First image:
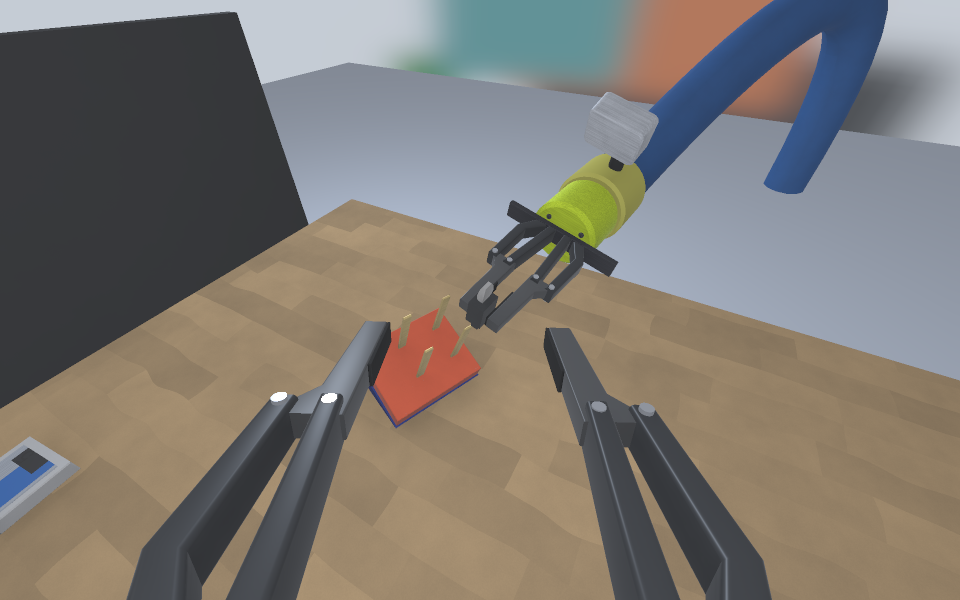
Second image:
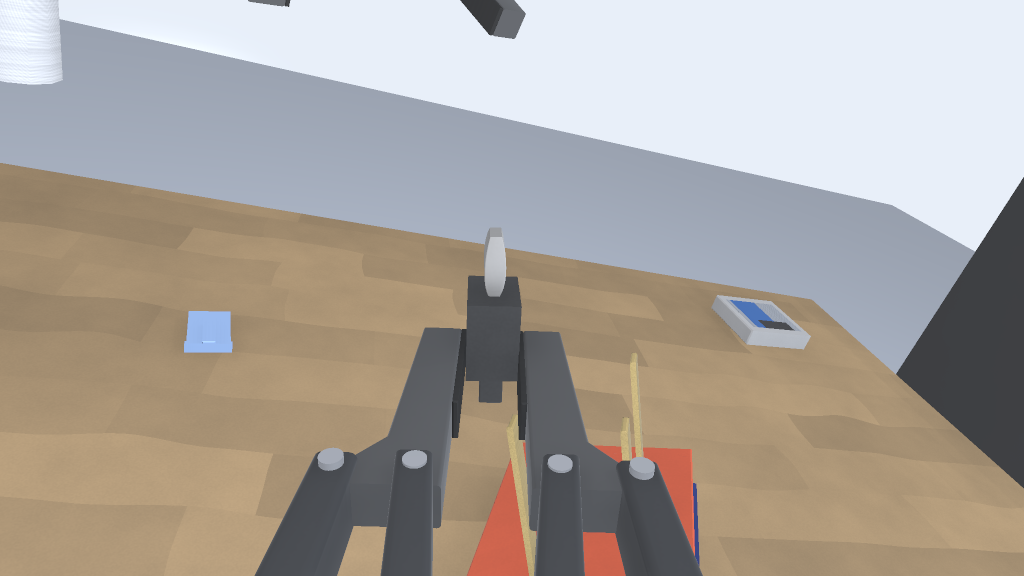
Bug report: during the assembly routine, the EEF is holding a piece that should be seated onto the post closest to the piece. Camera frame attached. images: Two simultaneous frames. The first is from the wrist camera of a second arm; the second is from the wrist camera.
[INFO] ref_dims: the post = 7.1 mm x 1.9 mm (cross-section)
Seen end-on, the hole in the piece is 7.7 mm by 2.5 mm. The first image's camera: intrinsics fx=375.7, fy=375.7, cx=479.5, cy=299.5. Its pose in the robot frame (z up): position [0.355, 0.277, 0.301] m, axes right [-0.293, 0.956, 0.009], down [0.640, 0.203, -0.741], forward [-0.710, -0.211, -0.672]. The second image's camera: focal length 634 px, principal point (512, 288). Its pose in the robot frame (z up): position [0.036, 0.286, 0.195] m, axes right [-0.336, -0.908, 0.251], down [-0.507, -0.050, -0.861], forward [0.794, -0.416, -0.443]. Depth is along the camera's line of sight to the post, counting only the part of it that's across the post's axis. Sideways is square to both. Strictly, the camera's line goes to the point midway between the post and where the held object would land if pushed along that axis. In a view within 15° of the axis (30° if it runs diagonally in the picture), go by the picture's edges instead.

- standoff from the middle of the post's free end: 12 mm
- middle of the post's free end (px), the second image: (512, 420)
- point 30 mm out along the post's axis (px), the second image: (497, 325)
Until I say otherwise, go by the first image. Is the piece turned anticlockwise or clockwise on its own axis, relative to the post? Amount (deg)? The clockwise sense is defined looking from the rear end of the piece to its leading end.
16° anticlockwise
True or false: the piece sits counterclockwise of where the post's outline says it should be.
True.
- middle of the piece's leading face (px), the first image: (478, 323)
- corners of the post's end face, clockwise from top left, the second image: (512, 413), (518, 413), (512, 428), (506, 428)
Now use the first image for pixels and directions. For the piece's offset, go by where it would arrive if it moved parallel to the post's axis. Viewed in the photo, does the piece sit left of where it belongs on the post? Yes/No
No
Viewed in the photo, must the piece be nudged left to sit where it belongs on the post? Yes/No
Yes
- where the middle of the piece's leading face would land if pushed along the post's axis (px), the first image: (474, 329)
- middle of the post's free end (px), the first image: (468, 327)
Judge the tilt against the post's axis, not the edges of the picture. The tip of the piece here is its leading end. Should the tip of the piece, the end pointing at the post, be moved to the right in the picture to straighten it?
No
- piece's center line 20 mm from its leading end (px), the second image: (492, 326)
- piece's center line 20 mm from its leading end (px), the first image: (481, 307)
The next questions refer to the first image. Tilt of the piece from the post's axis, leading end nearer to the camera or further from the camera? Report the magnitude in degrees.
5° nearer
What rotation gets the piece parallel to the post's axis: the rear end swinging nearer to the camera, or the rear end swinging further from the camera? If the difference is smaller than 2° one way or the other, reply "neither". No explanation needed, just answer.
nearer
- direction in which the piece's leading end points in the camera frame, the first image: [-0.14, 0.61, 0.78]
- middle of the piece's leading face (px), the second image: (489, 391)
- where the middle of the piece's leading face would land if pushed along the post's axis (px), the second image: (495, 427)
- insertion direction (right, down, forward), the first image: [-0.25, 0.48, 0.84]
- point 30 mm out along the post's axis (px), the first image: (477, 310)
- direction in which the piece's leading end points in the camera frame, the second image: [-0.05, 0.91, 0.41]
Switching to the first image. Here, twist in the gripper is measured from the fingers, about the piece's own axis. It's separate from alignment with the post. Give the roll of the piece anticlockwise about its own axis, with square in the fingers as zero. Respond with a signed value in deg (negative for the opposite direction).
2
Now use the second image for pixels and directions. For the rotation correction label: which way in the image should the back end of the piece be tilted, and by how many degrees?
Left, 10°
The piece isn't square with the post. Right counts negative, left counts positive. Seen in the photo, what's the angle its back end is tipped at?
-10°
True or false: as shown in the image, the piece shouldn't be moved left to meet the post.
True
